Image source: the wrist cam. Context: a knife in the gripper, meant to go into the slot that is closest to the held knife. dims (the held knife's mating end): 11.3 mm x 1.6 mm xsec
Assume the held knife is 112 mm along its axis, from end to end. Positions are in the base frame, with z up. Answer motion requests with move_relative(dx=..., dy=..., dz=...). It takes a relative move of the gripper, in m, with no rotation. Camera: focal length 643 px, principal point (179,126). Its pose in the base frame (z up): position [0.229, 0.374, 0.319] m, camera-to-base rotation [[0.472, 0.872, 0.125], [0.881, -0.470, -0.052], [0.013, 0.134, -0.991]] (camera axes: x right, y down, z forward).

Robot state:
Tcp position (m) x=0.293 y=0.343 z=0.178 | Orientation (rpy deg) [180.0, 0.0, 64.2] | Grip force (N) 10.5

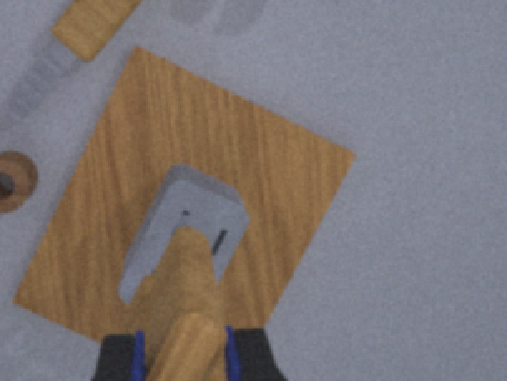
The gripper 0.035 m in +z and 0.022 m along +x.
move_relative(dx=0.022, dy=0.000, dz=0.035)

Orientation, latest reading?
[180.0, 0.0, 64.2]
